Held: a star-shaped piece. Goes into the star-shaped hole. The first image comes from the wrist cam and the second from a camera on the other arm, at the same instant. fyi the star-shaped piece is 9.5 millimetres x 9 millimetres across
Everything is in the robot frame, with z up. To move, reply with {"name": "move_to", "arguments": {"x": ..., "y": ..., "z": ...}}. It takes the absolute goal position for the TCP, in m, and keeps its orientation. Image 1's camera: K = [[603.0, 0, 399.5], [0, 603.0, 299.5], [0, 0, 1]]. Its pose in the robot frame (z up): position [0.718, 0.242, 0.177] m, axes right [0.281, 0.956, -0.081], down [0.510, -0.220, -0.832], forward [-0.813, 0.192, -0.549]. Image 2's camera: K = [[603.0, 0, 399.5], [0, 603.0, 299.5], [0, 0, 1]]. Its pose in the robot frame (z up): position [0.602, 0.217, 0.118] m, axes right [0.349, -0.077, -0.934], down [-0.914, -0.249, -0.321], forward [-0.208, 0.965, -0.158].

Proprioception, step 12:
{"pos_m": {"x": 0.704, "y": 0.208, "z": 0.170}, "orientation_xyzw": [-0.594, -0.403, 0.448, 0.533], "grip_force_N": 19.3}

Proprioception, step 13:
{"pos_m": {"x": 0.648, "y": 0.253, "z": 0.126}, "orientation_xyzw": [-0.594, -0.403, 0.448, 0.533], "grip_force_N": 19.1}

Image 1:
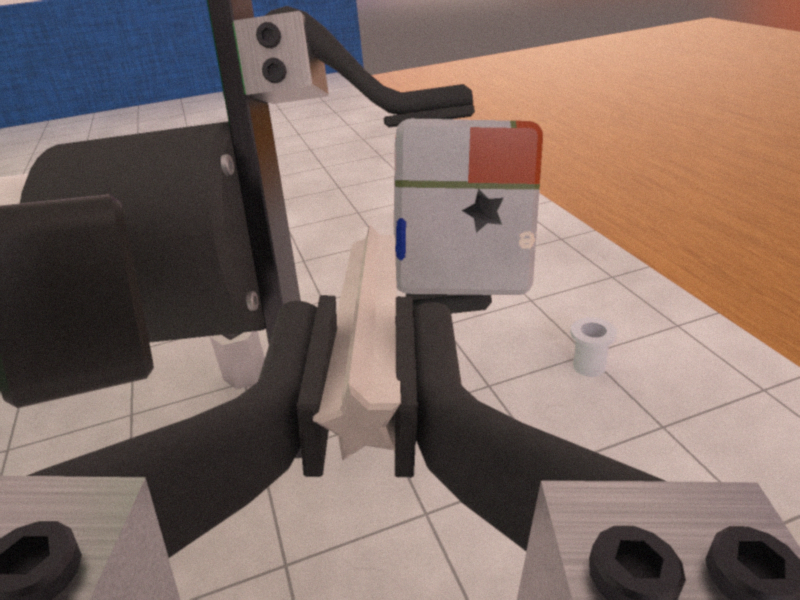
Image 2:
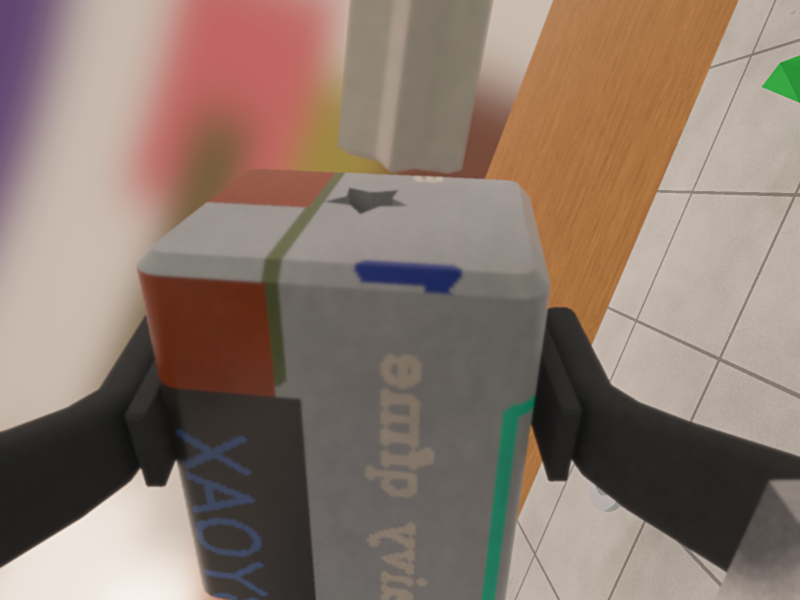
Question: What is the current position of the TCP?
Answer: {"x": 0.648, "y": 0.253, "z": 0.126}
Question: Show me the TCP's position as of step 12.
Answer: {"x": 0.704, "y": 0.208, "z": 0.170}
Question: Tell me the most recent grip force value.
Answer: 19.1 N
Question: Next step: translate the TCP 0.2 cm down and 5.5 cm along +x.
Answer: {"name": "move_to", "arguments": {"x": 0.703, "y": 0.253, "z": 0.124}}
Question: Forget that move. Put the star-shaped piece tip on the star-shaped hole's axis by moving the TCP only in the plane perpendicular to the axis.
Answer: {"name": "move_to", "arguments": {"x": 0.653, "y": 0.279, "z": 0.130}}
